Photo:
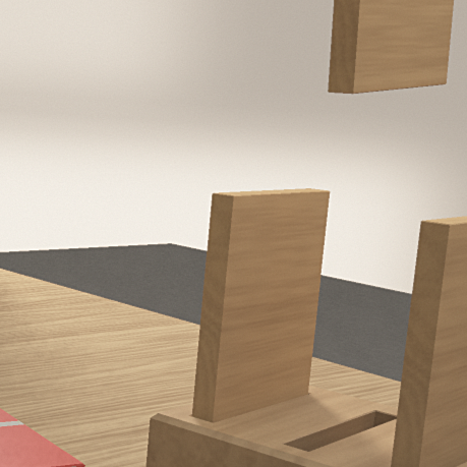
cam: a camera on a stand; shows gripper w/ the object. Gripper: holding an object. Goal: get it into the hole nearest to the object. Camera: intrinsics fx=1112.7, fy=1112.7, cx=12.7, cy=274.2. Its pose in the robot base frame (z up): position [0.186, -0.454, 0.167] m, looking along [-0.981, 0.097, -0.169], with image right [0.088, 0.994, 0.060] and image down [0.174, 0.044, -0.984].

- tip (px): (390, 88)
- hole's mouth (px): (344, 429)
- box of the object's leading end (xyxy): [327, 83, 446, 94]
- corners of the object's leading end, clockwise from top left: (327, 92), (422, 83), (446, 84), (353, 94)
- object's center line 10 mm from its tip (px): (394, 39)
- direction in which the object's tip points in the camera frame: [0.00, 0.97, 0.23]
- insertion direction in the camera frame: [-0.06, 0.98, 0.17]
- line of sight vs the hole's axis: 74 degrees
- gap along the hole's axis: 74.7 mm
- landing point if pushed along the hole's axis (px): (350, 429)
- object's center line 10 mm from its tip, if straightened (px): (395, 39)
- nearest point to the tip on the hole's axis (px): (383, 87)
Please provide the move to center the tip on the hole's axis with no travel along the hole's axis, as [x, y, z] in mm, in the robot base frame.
[-0.3, -1.3, 0.0]
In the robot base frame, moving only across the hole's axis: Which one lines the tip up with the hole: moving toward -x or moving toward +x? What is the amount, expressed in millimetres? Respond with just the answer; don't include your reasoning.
0.3 mm -x
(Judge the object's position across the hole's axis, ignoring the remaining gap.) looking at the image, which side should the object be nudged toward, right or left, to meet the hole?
left
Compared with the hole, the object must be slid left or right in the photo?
Left
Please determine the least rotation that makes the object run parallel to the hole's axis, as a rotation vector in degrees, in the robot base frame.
[-4, -3, 0]
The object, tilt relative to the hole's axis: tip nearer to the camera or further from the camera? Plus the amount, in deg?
5 degrees further
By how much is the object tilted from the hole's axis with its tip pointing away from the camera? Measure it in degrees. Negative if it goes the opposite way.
5
